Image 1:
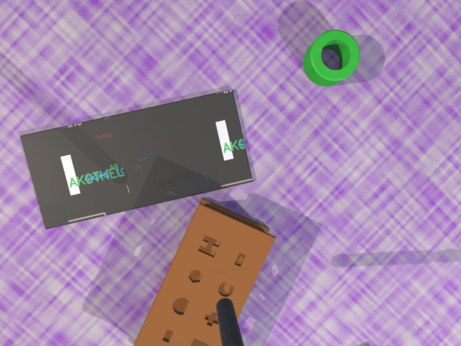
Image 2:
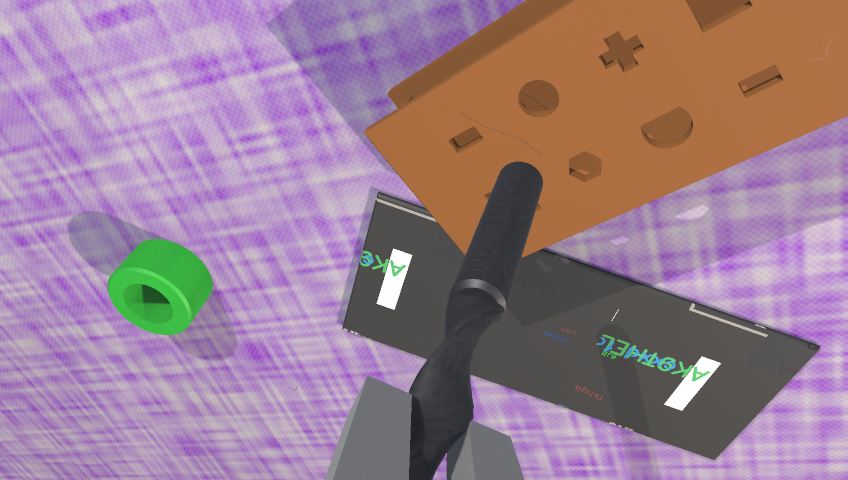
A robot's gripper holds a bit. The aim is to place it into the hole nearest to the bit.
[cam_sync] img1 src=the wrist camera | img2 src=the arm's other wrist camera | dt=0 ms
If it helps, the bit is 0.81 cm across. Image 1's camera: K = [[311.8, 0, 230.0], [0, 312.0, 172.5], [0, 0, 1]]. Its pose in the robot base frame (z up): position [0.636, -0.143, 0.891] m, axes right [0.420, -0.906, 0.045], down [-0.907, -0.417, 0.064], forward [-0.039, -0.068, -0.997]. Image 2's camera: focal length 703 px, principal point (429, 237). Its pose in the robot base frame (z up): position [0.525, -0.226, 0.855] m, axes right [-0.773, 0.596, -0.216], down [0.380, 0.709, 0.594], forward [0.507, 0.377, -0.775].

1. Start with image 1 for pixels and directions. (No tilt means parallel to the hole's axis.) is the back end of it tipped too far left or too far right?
right

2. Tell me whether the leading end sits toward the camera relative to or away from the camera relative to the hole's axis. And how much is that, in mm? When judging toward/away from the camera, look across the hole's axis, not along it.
toward, 3.6 mm

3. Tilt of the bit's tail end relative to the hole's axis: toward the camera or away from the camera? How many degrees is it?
away, 1°

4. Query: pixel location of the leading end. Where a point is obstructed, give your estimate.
(224, 305)

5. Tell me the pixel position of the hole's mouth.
(225, 289)

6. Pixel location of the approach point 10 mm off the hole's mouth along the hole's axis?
(226, 297)

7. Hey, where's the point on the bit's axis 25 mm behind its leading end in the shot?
(231, 337)

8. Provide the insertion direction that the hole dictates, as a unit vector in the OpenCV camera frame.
[-0.05, -0.06, 1.00]

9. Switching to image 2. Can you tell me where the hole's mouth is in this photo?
(538, 99)

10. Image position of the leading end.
(521, 179)

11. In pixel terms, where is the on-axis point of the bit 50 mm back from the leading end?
(451, 374)

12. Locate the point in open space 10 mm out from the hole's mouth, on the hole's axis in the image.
(533, 122)

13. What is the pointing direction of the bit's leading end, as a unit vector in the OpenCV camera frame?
[0.27, -0.54, 0.79]

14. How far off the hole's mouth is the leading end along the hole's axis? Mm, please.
25.0 mm

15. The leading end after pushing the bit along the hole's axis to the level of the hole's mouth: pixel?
(535, 115)

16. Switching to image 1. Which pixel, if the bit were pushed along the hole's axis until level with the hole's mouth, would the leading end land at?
(223, 283)
